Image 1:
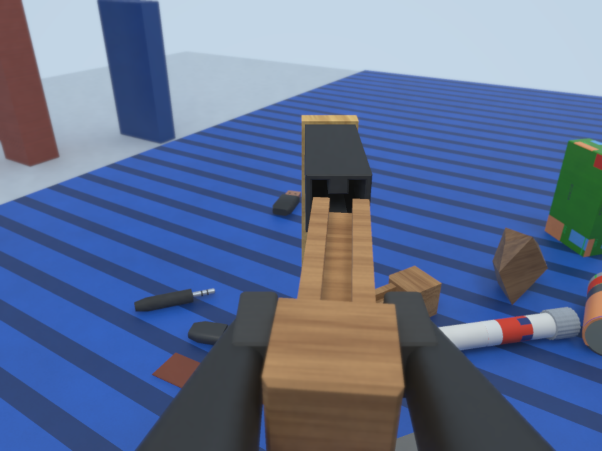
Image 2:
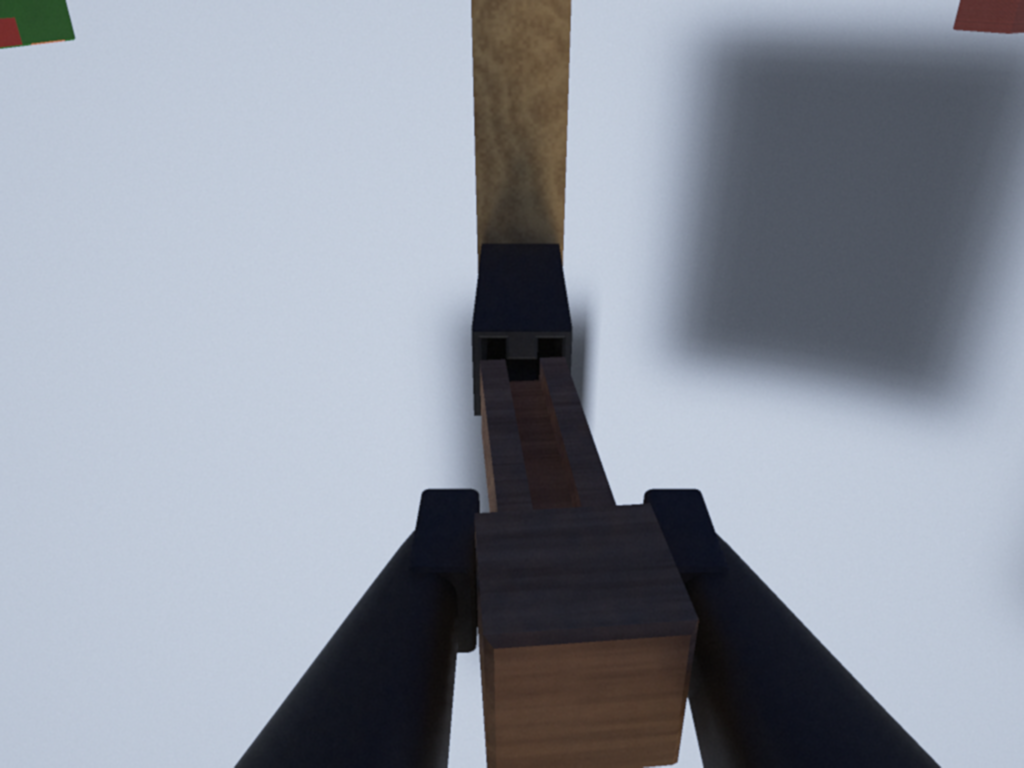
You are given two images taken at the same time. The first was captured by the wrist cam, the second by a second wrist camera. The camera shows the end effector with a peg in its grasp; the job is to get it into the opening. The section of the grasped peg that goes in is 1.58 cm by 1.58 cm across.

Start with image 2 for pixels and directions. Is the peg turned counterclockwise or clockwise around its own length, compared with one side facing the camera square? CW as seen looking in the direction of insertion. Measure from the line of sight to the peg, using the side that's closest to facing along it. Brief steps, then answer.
Across its tip, its midline runs from (480, 398) to (563, 394)
Square to the camera, that would run from (481, 405) to (563, 387)
So it's rolled about 11° clockwise
=> clockwise

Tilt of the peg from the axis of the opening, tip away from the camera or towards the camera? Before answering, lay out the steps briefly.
Tip at (522, 396)
50 mm back along its center line: (560, 574)
If it were straight, that would be at (525, 584)
The difference has a component of 8.2 px towards the camera
At about 5.67 px/mm, that's 8.2 / 5.67 = 1.4 mm
Its rear end leans asin(1.4 / 50) = 2° that way, so its tip points away from the camera
=> away

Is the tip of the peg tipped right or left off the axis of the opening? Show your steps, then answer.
Tip at (522, 396)
50 mm back along its center line: (560, 574)
If it were straight, that would be at (525, 584)
The difference has a component of 34.9 px right
At about 7.55 px/mm, that's 34.9 / 7.55 = 4.6 mm
Its rear end leans asin(4.6 / 50) = 5° that way, so its tip points left
=> left

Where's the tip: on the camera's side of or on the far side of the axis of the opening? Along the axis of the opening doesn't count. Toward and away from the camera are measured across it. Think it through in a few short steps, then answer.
Image 2: tip at (522, 396), opening at (521, 374)
Image 1: tip at (340, 222), opening at (338, 204)
Let g be the gap along the axis, d the offset away from image 2's camera, and s the offset to the right in image 2
s ≈ 0.1 mm
In image 2 it looks 4.1 mm out along the axis: 0.47 g + 0.88 d = 4.1
In image 1 it looks 5.2 mm out along the axis: 0.44 g - 0.89 d - 0.14 s = 5.2
Solving: g = 10.2 mm, d = -0.8 mm
=> camera's side
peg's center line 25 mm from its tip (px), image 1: (337, 272)
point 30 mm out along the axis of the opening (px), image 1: (345, 255)
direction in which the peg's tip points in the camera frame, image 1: [0.09, -0.49, 0.86]
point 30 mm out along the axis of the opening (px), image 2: (523, 459)
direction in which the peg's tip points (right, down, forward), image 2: [-0.09, -0.46, 0.88]
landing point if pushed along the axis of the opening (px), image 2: (522, 371)
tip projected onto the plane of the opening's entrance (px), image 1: (337, 207)

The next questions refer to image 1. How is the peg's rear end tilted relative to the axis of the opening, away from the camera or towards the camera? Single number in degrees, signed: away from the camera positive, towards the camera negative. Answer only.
1
